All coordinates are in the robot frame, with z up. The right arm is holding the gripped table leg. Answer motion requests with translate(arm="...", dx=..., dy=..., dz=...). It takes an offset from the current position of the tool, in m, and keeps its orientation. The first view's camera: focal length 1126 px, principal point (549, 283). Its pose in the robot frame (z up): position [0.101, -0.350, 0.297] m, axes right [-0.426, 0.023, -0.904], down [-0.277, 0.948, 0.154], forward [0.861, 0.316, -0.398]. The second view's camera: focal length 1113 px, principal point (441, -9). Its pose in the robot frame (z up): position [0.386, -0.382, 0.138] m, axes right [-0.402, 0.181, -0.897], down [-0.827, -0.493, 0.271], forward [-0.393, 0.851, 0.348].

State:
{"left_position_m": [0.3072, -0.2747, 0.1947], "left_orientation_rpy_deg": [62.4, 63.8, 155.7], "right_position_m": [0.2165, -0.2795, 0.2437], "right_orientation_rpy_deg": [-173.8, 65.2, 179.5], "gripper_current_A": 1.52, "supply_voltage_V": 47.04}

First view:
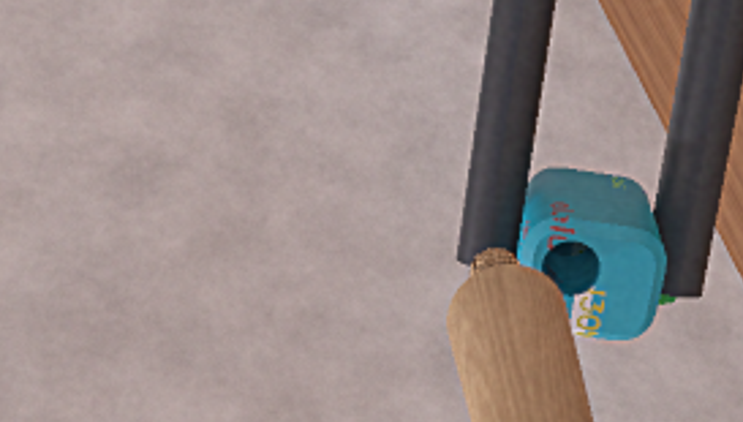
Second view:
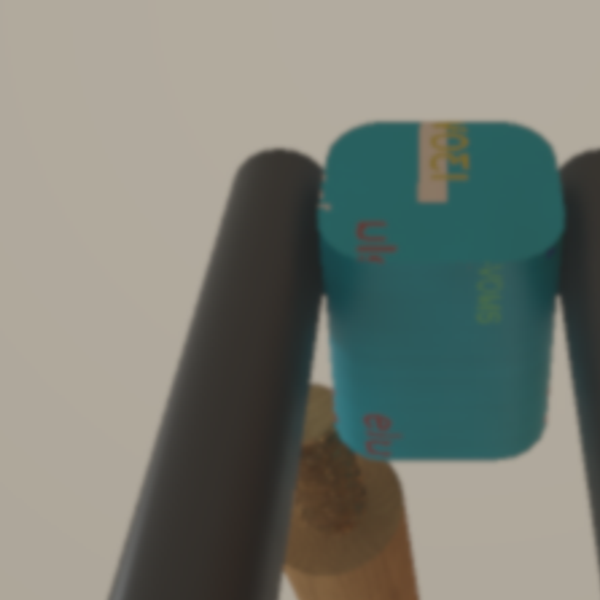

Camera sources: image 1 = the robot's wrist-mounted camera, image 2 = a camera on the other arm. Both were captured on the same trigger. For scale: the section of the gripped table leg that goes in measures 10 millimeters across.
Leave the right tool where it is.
translate(arm="right", dx=0.0000, dy=0.0000, dz=0.0000)
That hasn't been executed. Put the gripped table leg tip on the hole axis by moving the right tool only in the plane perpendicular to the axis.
translate(arm="right", dx=-0.0059, dy=0.0009, dz=-0.0129)
